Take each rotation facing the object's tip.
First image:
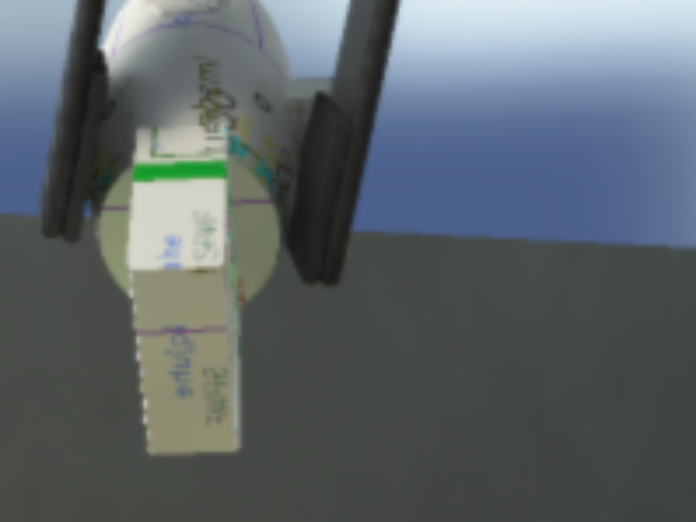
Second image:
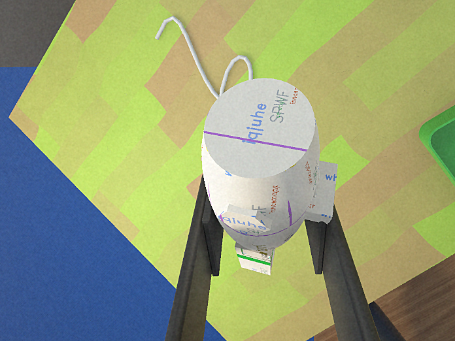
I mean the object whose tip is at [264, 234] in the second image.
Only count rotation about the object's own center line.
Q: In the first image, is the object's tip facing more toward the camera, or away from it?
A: Toward

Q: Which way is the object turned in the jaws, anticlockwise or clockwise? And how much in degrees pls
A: Anticlockwise, 16°
